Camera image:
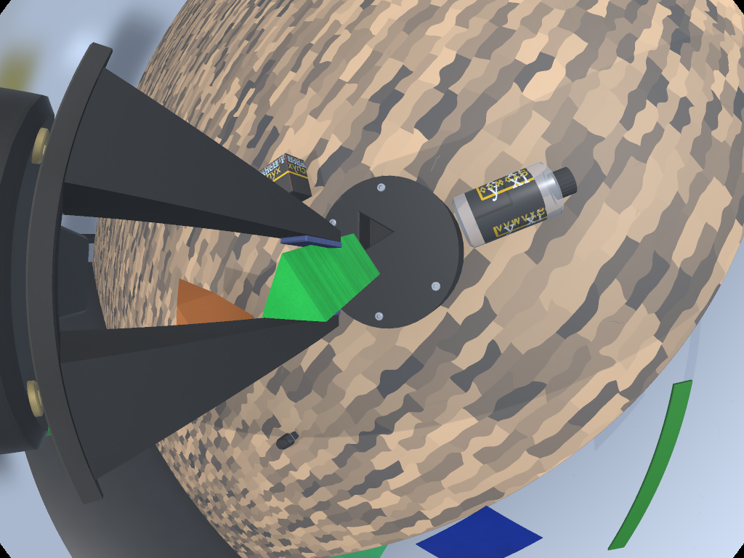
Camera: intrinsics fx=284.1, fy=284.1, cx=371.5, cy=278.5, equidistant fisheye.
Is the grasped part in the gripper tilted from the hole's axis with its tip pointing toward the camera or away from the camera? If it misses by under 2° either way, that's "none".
Away
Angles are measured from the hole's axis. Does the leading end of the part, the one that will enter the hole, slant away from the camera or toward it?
away
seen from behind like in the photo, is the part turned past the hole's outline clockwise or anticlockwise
clockwise
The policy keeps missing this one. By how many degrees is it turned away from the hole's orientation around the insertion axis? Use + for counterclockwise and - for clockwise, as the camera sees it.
-29°
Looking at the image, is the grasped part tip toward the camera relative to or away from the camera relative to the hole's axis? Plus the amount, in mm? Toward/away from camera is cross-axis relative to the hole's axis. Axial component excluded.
Toward, 6 mm
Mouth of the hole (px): x=369, y=232
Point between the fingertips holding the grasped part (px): x=328, y=278
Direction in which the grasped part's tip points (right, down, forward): [0.27, -0.24, 0.93]
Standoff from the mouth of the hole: 25 mm
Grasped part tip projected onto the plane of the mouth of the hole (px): x=376, y=260
